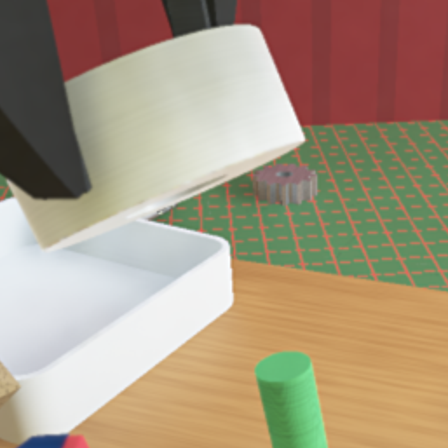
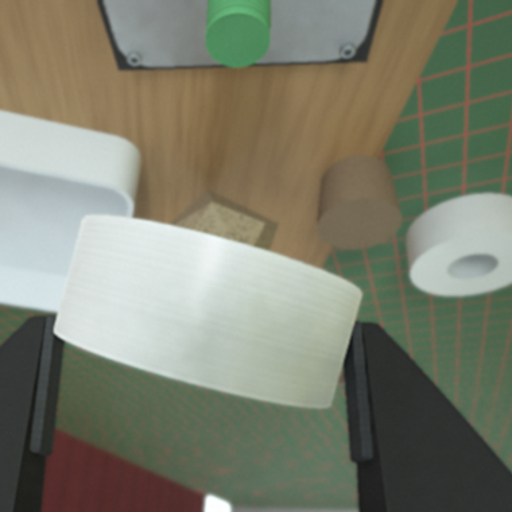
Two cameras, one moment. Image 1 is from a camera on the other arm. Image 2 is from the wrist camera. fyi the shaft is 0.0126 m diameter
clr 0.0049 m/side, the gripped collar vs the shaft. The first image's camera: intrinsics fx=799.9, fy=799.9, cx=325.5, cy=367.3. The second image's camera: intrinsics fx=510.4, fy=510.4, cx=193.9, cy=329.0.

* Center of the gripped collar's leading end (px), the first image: (176, 196)
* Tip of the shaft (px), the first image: (282, 365)
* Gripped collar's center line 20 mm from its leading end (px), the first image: (132, 99)
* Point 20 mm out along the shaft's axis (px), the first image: (265, 283)
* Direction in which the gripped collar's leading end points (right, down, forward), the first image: [0.39, 0.90, 0.22]
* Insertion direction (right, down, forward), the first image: [0.15, 0.84, 0.52]
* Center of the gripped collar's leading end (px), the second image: (221, 259)
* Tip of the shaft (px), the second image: (237, 41)
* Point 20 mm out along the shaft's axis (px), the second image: (233, 127)
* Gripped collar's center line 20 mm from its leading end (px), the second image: (194, 355)
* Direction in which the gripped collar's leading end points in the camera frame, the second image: [0.26, -0.96, -0.03]
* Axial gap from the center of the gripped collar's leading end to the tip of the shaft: 0.0392 m
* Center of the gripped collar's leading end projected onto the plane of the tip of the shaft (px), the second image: (229, 99)
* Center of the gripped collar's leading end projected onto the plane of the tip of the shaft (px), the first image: (219, 363)
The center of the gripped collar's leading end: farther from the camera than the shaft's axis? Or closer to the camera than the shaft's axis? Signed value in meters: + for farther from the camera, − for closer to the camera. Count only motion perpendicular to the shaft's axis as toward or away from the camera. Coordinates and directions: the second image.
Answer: +0.0154
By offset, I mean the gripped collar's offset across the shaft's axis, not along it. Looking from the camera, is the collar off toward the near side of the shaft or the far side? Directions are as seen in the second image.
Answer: Far side
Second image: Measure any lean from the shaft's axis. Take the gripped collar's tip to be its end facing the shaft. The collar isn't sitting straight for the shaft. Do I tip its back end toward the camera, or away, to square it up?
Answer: Toward
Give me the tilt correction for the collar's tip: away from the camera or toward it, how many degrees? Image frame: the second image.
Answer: Away from the camera, 18.7°
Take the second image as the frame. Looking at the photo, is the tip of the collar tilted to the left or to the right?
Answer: To the right.
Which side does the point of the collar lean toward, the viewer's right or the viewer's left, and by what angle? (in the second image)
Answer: The viewer's right, 12.4°
